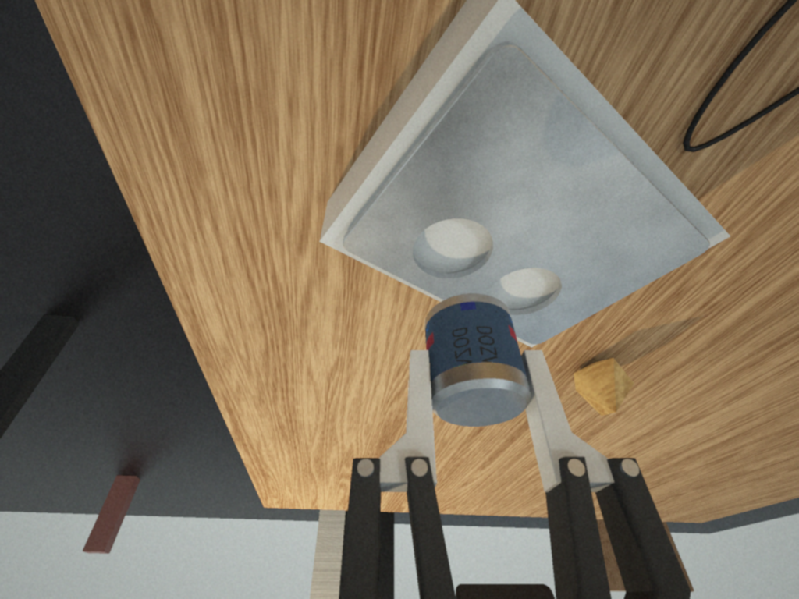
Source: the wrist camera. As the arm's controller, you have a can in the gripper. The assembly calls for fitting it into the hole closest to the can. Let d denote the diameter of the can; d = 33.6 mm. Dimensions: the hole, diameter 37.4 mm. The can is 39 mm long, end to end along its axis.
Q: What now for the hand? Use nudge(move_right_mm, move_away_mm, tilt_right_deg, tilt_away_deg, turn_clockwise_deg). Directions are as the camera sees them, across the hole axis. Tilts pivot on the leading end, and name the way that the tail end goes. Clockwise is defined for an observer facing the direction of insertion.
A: nudge(-1.5, -1.0, 0, 0, 0)
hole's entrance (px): [452, 251]
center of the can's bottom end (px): [466, 317]
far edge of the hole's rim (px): [456, 277]
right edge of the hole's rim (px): [493, 244]
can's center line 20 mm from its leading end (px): [473, 360]
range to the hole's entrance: 17.9 cm
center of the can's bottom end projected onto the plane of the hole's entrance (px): [456, 251]
